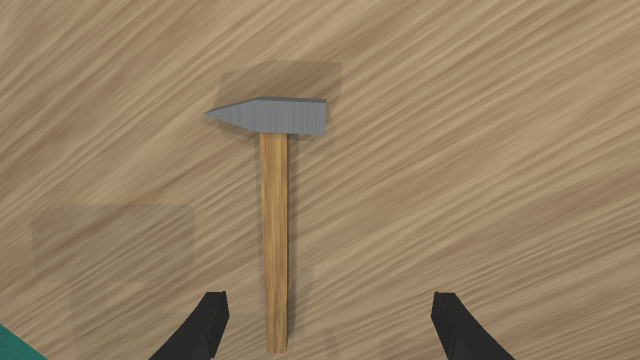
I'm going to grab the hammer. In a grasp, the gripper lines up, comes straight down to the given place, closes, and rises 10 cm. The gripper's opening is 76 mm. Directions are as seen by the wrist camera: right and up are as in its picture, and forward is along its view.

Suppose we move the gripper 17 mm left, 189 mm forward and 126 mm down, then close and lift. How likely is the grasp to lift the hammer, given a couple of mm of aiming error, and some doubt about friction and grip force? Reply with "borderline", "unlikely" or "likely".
unlikely
